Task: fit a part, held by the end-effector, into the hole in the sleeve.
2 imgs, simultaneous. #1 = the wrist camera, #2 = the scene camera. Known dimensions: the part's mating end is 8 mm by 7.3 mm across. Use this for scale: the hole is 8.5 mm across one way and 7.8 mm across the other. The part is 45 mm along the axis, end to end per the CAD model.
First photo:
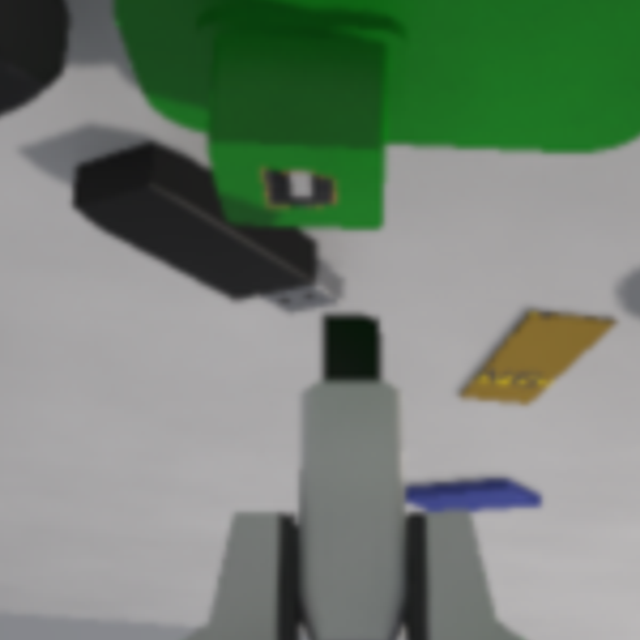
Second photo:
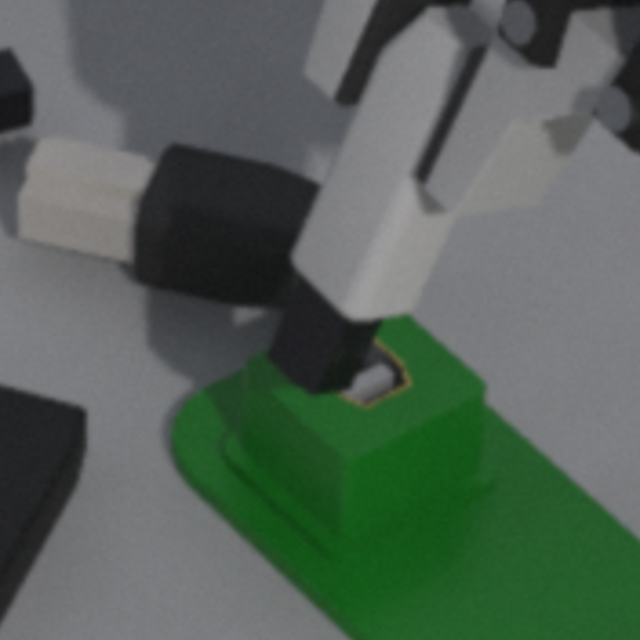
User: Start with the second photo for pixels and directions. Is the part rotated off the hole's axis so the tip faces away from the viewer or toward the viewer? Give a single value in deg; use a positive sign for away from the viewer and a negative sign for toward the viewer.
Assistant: -11.6

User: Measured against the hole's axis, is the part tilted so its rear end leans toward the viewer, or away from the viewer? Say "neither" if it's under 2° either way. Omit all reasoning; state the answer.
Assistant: away

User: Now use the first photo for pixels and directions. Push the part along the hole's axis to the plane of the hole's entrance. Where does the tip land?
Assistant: (356, 240)

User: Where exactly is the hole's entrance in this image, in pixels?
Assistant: (300, 189)

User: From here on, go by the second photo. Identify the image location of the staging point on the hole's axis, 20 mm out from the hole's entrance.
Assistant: (373, 242)

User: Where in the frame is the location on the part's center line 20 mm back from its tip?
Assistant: (378, 226)

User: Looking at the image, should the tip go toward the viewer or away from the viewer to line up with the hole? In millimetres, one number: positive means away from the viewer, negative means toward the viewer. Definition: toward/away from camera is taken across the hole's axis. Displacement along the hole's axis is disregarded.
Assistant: 13.5

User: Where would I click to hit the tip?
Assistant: (311, 374)

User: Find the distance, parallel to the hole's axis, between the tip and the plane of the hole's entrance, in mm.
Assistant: 12.6 mm

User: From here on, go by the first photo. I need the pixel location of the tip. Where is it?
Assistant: (351, 332)

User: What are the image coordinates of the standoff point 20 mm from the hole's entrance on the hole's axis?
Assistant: (290, 351)

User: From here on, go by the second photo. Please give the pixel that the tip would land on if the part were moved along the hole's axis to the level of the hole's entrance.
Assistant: (307, 456)

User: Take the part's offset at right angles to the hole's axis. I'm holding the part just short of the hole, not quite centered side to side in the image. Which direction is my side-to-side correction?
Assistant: Rightward.

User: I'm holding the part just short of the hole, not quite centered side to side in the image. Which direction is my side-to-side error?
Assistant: Leftward.

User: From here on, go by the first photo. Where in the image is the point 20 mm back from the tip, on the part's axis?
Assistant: (352, 461)

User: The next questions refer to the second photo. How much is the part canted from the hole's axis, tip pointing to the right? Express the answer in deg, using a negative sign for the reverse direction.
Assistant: -18.5

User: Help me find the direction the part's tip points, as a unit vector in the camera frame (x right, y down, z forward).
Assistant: [-0.38, 0.75, 0.54]

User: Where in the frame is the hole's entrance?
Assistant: (365, 375)

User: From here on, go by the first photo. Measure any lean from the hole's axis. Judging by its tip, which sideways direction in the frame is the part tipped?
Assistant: Left

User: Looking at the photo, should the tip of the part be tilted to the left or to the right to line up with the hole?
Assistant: To the right.

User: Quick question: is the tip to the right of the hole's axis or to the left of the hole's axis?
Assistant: right

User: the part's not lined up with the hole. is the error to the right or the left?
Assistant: to the right

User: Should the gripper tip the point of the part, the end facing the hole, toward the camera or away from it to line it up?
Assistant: Toward the camera

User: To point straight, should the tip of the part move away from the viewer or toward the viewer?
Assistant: toward
